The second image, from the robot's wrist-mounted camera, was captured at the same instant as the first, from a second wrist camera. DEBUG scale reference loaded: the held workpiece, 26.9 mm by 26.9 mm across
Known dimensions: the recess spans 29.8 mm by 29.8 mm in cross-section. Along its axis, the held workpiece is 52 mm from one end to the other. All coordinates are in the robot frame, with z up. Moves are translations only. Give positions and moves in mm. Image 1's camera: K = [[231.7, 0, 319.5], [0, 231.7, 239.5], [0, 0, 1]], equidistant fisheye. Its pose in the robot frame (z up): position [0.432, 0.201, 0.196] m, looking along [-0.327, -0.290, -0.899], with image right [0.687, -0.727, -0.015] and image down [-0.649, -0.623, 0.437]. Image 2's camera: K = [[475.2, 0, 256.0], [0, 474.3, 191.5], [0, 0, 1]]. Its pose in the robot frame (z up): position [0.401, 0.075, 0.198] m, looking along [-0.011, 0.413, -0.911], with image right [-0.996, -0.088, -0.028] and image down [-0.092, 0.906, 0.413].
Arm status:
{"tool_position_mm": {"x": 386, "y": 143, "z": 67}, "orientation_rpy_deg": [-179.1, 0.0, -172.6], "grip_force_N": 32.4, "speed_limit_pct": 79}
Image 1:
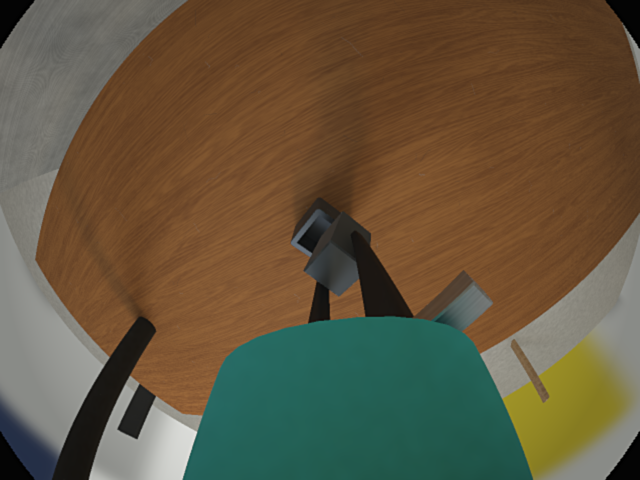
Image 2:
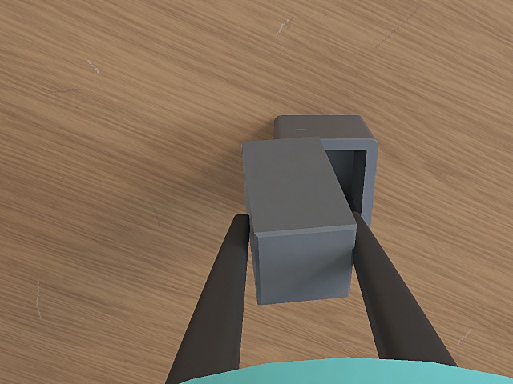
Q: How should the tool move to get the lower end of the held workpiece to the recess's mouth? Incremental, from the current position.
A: {"x": -18, "y": 7, "z": -6}
